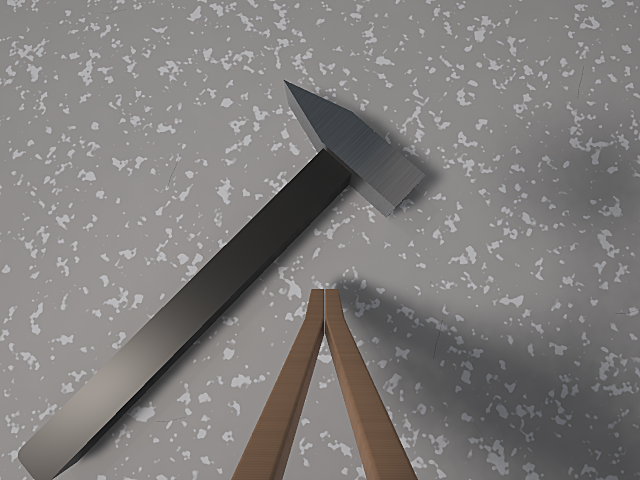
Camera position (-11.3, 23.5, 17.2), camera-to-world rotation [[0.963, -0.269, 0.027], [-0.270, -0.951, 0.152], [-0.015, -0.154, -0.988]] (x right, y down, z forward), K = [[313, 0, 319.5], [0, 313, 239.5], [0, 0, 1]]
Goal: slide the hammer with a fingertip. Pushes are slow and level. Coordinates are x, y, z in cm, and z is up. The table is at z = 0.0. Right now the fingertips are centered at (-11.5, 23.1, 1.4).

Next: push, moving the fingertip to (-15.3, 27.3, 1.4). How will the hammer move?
It slides, and turns clockwise by about 20° (seen from above).
